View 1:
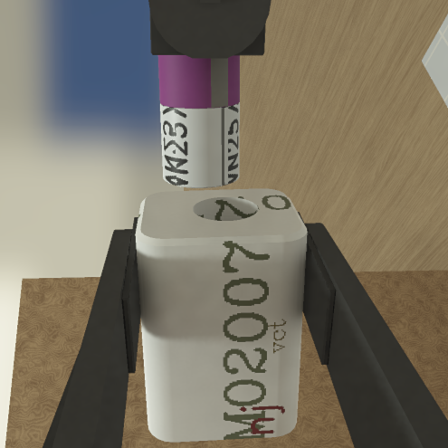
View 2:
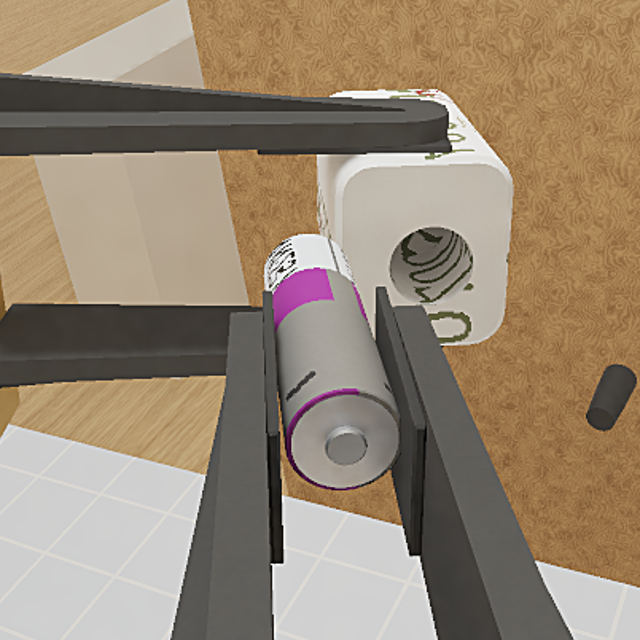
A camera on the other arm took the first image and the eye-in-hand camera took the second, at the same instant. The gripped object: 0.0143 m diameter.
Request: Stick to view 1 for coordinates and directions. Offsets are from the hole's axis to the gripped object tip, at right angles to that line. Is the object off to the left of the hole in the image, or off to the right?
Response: It's off to the left.
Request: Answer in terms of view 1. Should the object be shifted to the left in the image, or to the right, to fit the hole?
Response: It should be shifted to the right.
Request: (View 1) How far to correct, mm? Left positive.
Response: -5 mm
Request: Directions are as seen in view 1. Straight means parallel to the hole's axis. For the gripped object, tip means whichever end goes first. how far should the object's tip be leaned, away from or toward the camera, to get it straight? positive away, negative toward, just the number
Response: +2°
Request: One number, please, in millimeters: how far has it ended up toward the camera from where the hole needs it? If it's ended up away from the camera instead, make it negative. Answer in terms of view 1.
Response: +24 mm
